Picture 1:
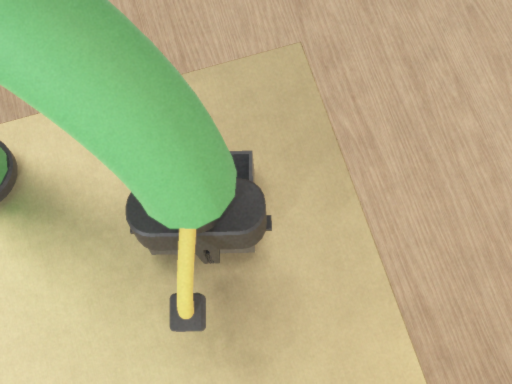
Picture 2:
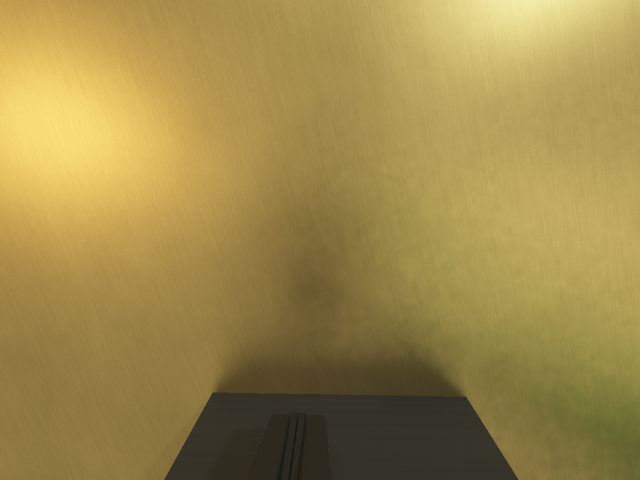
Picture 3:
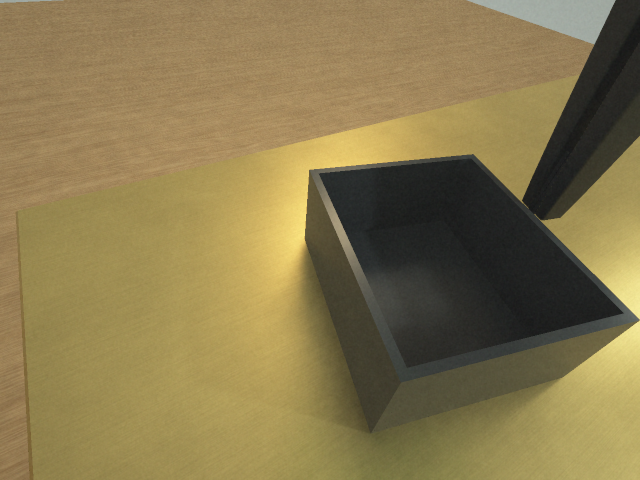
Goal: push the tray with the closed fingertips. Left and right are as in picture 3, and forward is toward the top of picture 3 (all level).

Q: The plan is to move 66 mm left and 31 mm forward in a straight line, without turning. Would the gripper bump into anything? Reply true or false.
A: true
